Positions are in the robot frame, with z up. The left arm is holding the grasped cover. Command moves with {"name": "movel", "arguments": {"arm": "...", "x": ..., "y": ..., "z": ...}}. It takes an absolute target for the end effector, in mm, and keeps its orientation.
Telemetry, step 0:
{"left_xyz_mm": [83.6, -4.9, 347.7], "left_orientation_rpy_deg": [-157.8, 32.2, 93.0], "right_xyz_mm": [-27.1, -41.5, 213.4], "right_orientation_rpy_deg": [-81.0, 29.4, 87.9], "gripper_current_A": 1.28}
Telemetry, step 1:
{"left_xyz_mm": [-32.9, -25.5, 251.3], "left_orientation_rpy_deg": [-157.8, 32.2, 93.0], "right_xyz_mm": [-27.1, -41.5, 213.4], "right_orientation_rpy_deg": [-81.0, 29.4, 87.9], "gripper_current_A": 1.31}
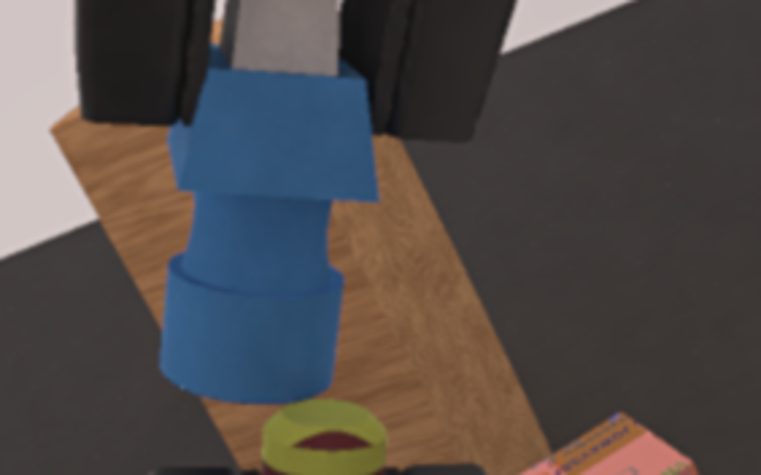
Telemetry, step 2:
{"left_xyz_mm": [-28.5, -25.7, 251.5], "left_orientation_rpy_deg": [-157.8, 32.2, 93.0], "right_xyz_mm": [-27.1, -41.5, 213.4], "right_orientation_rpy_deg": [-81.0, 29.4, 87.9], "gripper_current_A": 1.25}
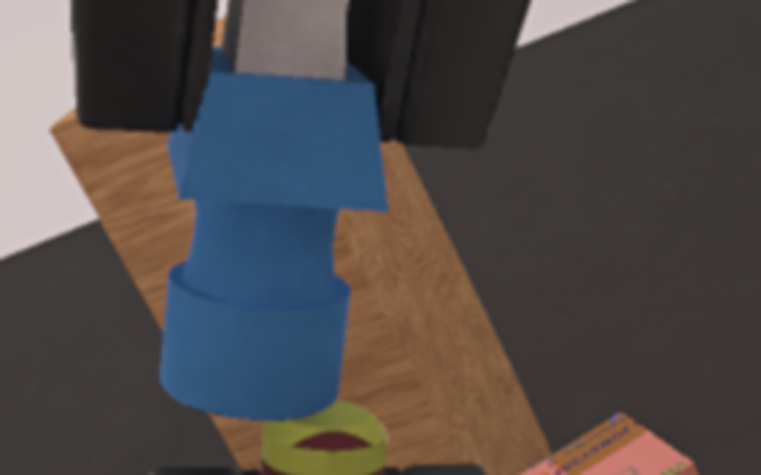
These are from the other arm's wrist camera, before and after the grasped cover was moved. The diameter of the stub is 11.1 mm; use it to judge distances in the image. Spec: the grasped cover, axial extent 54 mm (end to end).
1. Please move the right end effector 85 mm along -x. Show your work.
Now at [-27.1, -41.5, 213.4]
Move by [-85.0, 0.0, 0.0]
x: -27.1 - 85.0 = -112.1
y: -41.5 + 0.0 = -41.5
z: 213.4 + 0.0 = 213.4
Answer: {"name": "movel", "arguments": {"arm": "right", "x": -112.1, "y": -41.5, "z": 213.4}}

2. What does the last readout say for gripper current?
1.25 A
